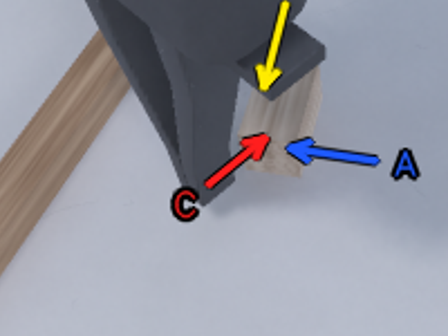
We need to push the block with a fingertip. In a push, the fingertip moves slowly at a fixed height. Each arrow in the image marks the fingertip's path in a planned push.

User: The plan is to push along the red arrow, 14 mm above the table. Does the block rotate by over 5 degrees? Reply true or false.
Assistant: false
